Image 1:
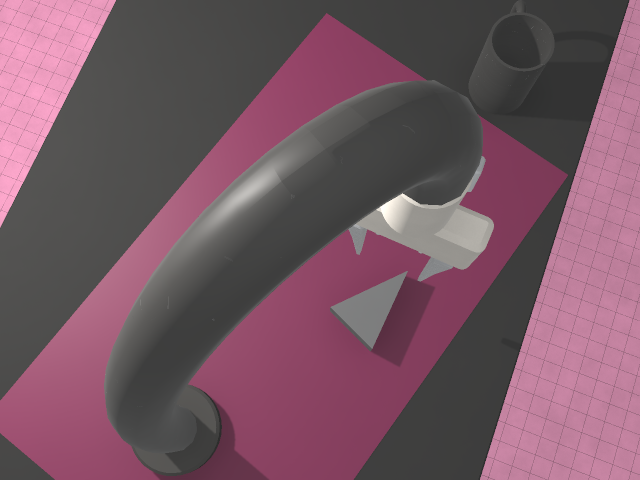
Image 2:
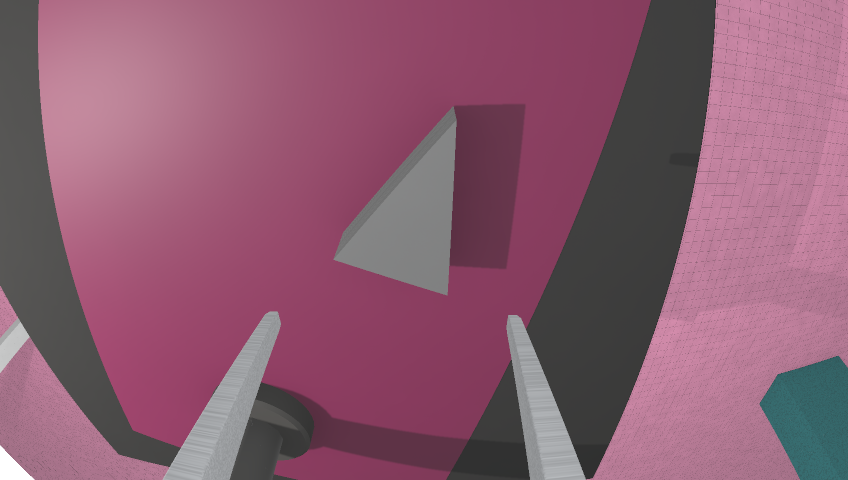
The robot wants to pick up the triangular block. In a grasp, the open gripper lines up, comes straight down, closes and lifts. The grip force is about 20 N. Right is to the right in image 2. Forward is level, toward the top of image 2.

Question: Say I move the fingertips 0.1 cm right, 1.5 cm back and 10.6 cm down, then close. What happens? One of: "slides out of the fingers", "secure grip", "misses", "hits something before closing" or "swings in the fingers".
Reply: secure grip

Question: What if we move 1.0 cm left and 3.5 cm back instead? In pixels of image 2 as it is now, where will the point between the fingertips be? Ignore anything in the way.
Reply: (364, 406)

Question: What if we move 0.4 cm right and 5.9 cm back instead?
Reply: (411, 449)

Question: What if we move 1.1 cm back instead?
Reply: (392, 352)

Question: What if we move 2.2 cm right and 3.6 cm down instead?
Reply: (469, 246)
